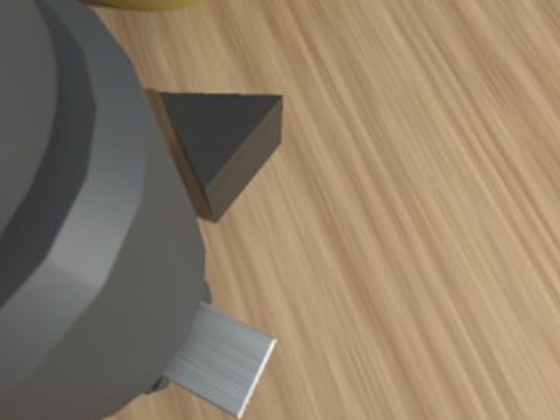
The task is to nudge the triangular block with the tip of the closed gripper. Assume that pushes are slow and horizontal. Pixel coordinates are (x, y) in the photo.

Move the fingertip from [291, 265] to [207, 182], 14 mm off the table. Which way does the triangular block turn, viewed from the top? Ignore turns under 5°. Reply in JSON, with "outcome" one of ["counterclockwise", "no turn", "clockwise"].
{"outcome": "clockwise"}
